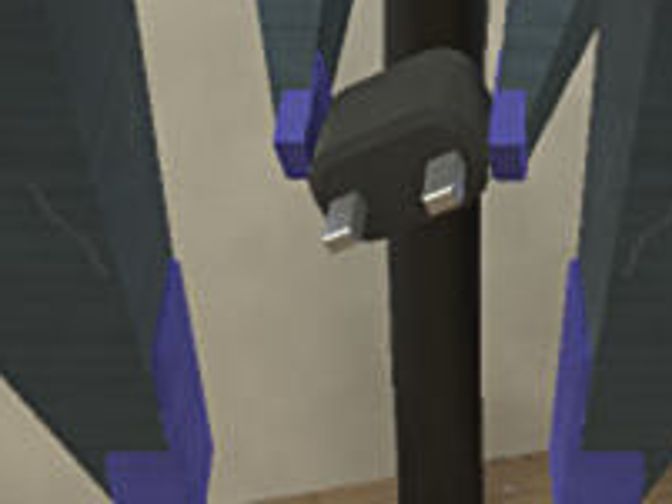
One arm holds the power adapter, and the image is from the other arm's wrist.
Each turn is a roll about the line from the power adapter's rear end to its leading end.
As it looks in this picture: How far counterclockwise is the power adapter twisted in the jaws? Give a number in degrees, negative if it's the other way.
21
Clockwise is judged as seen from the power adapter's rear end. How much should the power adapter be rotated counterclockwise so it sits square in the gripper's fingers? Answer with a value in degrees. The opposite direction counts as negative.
21
